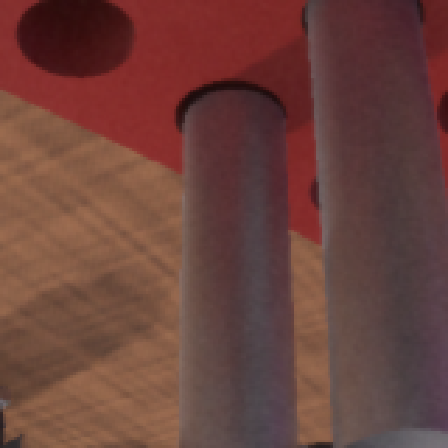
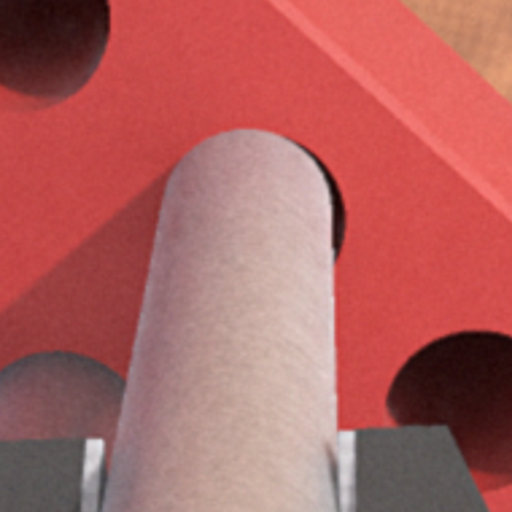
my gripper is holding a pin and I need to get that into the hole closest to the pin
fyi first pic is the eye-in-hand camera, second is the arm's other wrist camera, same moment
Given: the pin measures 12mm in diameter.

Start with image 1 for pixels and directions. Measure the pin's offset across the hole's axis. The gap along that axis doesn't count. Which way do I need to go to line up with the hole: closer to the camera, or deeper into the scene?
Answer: Closer to the camera.

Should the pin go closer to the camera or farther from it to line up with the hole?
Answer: Closer
